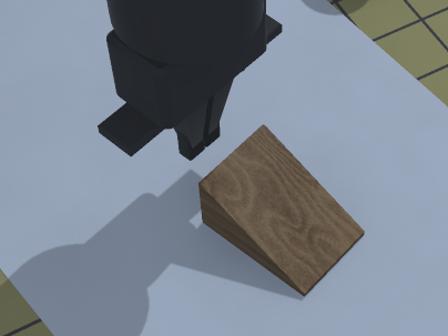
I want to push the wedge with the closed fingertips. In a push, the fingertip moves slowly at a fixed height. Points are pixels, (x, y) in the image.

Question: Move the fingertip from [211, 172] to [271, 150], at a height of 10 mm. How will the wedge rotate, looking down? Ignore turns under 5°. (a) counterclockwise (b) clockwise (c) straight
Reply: b
